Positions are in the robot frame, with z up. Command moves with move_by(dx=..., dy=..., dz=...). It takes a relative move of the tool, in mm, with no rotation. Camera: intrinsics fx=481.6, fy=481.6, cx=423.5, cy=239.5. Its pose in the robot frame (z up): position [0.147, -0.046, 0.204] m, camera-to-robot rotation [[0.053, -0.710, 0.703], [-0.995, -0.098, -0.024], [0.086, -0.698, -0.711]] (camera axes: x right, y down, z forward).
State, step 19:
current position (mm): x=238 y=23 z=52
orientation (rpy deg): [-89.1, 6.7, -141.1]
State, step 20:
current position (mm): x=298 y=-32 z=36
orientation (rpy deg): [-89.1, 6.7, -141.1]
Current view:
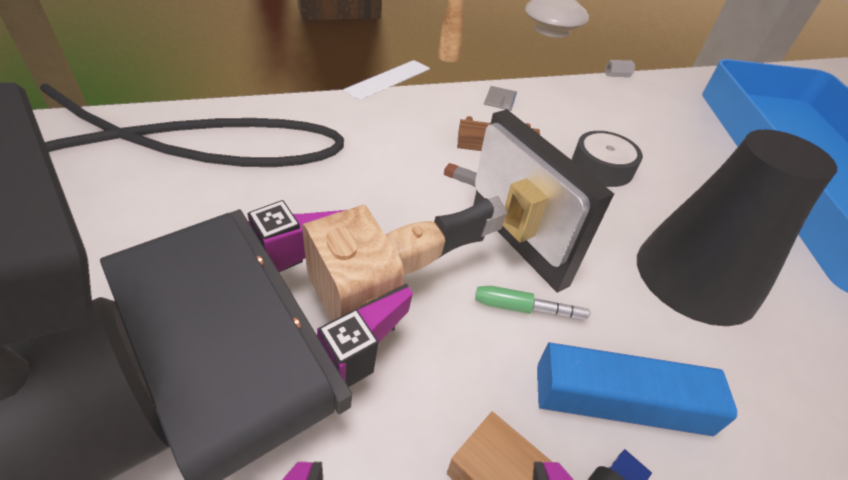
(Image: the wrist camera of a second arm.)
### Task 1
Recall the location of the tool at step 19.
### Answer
x=238 y=23 z=52
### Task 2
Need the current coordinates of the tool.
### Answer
x=298 y=-32 z=36
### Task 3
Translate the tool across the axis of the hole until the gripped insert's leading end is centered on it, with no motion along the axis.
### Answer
move_by(dx=-4, dy=-3, dz=3)
